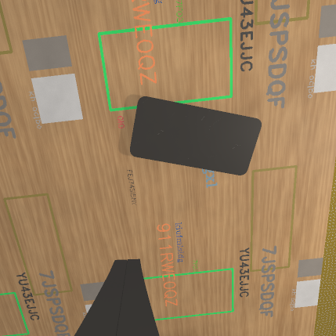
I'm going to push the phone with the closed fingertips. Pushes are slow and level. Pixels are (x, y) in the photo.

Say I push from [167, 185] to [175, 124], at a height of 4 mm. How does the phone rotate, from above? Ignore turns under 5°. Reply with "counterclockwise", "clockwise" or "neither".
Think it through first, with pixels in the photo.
In the photo, it goes mostly up.
The center of mass is at [194, 137].
The push's line passes left of the center of mass.
Pushing up, left of the center of mass, turns it clockwise.
Answer: clockwise
